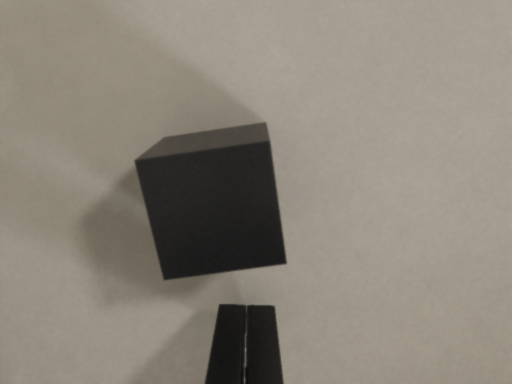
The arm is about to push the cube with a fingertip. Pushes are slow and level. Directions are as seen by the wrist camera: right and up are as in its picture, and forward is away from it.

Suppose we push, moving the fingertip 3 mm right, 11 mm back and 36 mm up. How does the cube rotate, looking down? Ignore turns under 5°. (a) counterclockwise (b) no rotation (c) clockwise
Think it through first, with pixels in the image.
The push goes from (246, 322) to (256, 217).
In the image, it goes mostly up.
The center of mass is at (219, 194). Projected to the push's height, it's at (221, 186).
The push's line passes right of the center of mass.
Pushing up, right of the center of mass, turns it counterclockwise.
Answer: a
